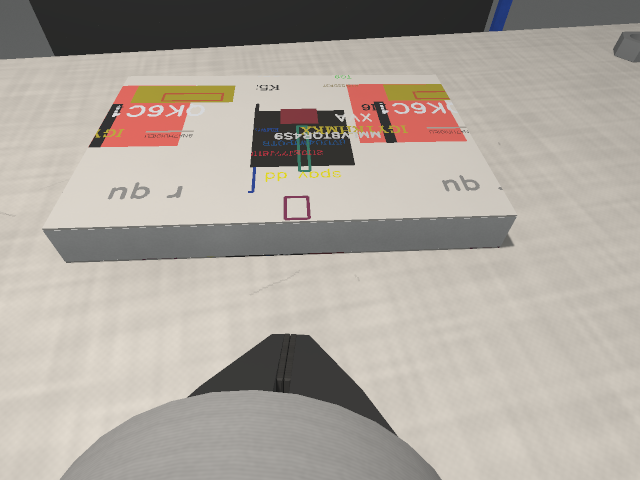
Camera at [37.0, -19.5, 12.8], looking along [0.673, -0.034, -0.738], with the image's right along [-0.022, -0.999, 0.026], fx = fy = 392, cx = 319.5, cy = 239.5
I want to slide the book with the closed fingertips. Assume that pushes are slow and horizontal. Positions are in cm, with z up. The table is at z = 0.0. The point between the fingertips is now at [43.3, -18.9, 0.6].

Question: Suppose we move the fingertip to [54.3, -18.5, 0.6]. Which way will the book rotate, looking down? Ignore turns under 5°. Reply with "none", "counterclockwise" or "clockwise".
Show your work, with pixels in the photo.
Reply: The push goes from [290, 348] to [288, 153].
In the photo, it goes mostly up.
The center of mass is at [287, 150]. Projected to the push's height, it's at [288, 157].
The push's line passes through the center of mass.
Pushing up, through the center of mass, slides it with almost no turn.
Answer: none

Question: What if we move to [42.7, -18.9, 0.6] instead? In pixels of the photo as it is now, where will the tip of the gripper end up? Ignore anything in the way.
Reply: [289, 363]
